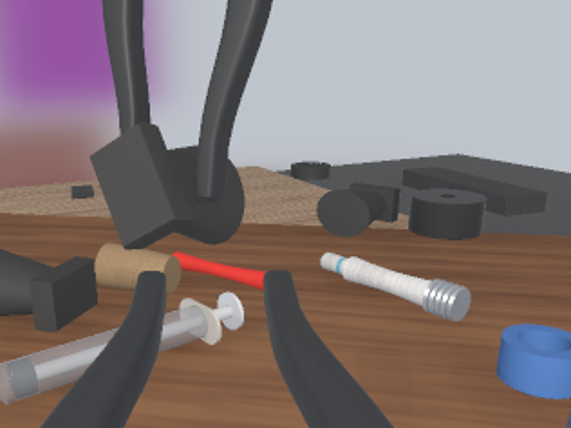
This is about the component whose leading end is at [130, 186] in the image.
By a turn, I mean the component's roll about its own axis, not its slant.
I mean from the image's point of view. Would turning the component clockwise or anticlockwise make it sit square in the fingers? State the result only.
clockwise
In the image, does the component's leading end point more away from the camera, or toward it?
toward
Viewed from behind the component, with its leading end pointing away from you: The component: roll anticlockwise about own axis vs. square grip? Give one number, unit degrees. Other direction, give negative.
-31
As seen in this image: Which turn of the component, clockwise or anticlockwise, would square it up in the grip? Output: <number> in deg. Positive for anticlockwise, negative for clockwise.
-31
